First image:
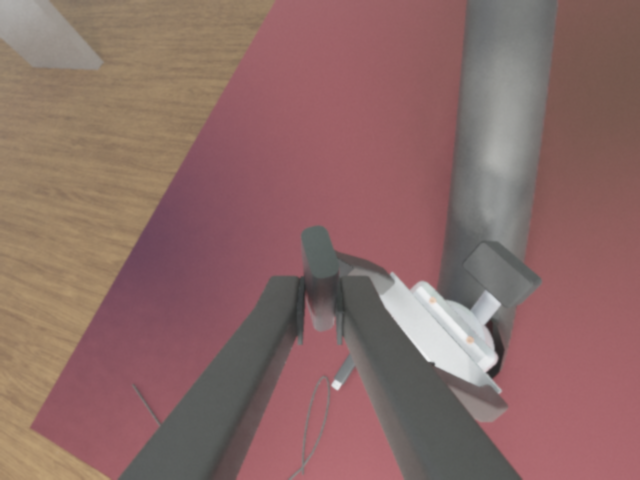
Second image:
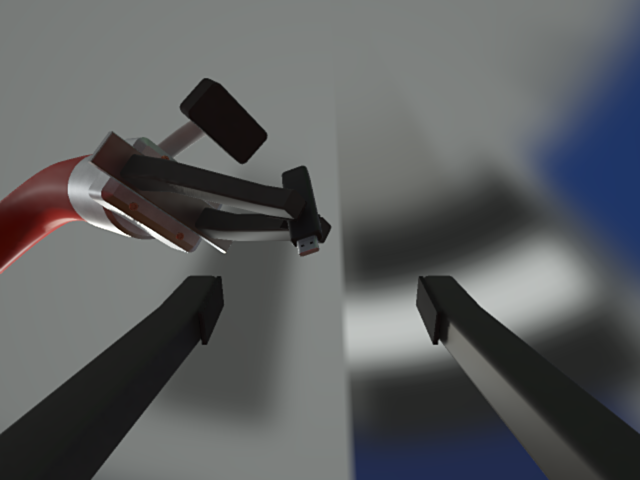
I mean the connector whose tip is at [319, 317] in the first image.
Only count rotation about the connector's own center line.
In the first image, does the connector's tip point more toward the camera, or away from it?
away
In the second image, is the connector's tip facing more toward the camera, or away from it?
toward
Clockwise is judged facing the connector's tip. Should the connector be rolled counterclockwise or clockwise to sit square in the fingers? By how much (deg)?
counterclockwise, 16°
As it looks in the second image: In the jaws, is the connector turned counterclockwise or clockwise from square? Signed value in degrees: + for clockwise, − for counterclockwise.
16
